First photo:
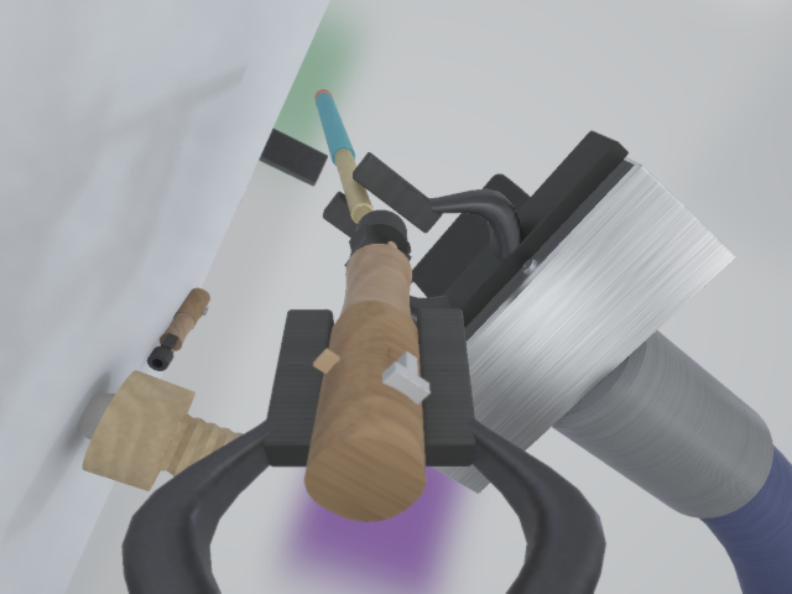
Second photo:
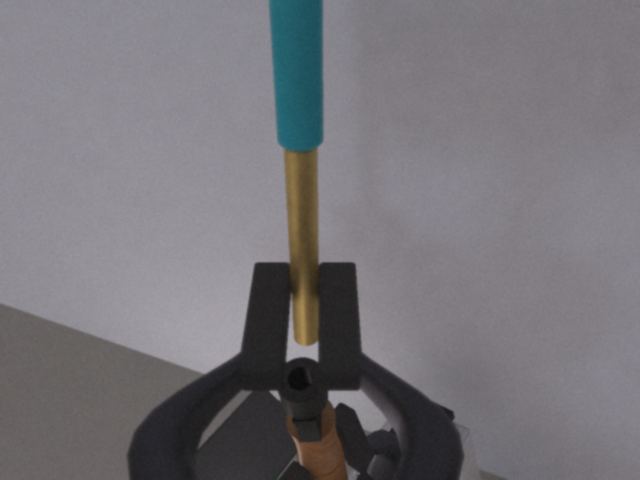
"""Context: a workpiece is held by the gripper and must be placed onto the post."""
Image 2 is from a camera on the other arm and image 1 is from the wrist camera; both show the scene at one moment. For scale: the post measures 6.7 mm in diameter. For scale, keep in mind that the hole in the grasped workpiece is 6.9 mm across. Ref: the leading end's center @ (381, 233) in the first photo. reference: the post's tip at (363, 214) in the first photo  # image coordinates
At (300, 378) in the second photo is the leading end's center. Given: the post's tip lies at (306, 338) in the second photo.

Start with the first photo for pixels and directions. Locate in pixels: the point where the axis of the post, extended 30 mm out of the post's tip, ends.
(380, 265)
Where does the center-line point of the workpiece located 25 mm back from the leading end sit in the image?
(378, 279)
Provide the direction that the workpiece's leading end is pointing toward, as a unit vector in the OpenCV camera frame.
[-0.01, -0.50, 0.87]
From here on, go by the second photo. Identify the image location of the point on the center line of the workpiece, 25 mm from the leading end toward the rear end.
(311, 421)
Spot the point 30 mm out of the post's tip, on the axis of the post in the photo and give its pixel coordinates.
(308, 410)
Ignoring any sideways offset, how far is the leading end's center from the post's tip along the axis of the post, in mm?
13 mm
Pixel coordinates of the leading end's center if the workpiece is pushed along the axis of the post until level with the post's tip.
(298, 345)
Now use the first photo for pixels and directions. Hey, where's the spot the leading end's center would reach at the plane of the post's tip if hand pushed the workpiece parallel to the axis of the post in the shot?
(374, 214)
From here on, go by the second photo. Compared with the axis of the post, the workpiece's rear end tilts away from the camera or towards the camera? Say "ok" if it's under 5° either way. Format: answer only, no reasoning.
away
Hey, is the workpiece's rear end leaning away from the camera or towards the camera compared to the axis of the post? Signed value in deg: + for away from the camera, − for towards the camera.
9
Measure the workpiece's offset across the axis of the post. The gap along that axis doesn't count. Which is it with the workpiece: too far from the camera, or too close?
Too close to the camera, 2 mm.
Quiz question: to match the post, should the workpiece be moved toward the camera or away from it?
Away from it
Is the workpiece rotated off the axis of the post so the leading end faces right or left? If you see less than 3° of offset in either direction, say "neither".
left
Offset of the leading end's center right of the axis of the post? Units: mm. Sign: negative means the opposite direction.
-2
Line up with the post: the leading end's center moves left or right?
right
